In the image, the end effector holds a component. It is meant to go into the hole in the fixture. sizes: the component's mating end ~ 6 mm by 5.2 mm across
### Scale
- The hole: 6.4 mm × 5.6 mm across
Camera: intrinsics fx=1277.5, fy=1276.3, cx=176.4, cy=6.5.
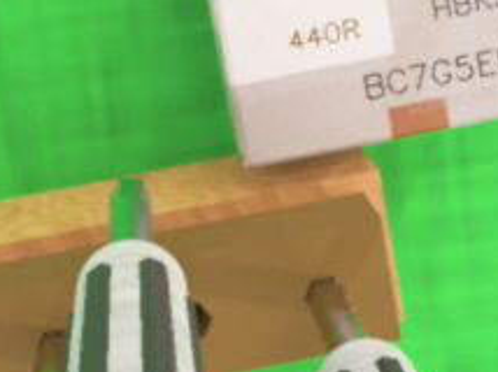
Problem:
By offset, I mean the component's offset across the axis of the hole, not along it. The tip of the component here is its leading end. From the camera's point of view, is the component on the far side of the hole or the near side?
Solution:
The near side
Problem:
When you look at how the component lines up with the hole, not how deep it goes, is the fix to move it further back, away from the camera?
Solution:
Yes
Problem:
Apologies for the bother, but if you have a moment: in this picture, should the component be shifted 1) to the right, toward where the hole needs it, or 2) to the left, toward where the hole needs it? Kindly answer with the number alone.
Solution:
1
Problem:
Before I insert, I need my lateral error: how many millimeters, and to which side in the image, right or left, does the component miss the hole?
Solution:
7.3 mm, left
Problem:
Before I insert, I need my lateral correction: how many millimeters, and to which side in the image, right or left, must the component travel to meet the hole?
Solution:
7.3 mm, right
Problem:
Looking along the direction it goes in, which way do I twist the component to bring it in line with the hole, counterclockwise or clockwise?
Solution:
Twist it 12° counterclockwise.
